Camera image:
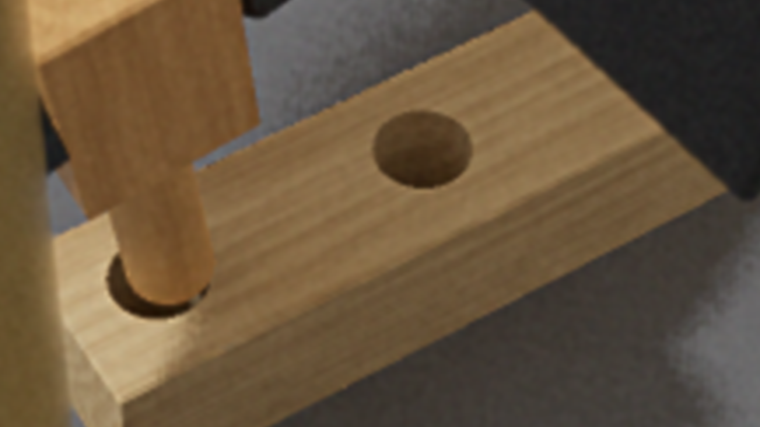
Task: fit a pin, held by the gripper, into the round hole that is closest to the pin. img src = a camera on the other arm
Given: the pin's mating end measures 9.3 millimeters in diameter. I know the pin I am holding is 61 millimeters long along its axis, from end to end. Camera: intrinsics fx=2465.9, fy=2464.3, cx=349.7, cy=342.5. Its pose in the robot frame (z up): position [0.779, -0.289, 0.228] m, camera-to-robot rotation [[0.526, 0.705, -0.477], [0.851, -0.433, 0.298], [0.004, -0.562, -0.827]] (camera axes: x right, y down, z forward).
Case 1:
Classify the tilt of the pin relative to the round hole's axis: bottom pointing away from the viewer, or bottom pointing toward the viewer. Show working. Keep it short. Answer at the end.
Bottom at [170, 263]
30 mm back along its center line: [131, 121]
If it were straight, that would be at [152, 75]
The difference has a component of 39.8 px toward the viewer
At about 8.23 px/mm, that's 39.8 / 8.23 = 4.8 mm
Its rear end leans asin(4.8 / 30) = 9° that way, so its bottom points away from the viewer
=> away

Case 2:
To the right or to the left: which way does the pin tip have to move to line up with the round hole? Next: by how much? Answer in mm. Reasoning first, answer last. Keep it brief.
Bottom at [170, 263], round hole at [158, 277]
Gap along the axis ≈ 2.1 mm
Pushed straight in, it lands at [171, 275]
Its miss has a component of 13.1 px to the right
Scale that way ≈ 9.58 px/mm
Offset = 13.1 / 9.58 = 1.4 mm
=> left, 1.4 mm

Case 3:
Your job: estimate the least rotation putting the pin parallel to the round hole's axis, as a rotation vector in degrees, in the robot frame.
[-8, -7, 0]

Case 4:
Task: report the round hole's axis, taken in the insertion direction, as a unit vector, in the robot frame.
[0.00, 0.00, -1.00]

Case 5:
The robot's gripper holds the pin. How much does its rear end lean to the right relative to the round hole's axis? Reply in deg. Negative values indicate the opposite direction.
-4

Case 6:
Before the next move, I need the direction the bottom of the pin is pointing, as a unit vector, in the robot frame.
[-0.11, 0.14, -0.98]
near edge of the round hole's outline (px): [162, 320]
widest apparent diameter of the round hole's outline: 105 px
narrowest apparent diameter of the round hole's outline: 84 px
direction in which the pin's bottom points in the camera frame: [0.05, 0.41, 0.91]
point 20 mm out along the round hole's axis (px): [145, 158]
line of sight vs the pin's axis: 27°
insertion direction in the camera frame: [0.00, 0.56, 0.83]
